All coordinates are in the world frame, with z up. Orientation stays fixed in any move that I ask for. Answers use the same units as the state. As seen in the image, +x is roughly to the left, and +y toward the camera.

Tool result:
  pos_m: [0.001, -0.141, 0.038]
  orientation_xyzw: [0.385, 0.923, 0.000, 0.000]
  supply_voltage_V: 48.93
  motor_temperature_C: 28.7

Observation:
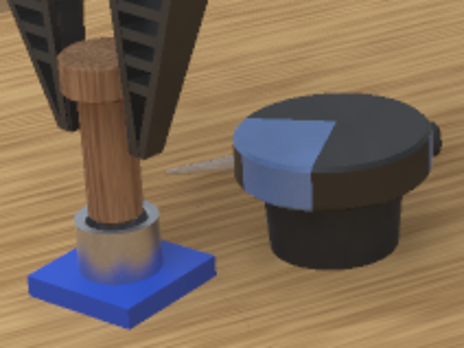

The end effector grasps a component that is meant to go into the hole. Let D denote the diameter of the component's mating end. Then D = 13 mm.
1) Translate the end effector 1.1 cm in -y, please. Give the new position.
[0.001, -0.152, 0.038]
